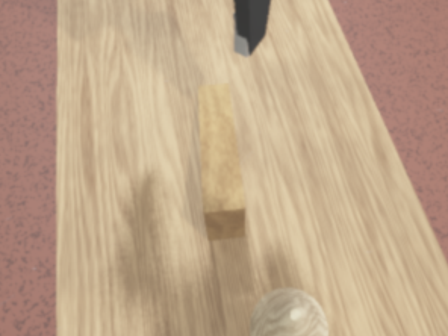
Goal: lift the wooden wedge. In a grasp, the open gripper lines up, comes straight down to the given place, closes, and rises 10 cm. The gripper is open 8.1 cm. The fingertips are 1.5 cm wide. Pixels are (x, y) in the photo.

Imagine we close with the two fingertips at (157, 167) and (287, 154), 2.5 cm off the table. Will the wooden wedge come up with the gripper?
Yes
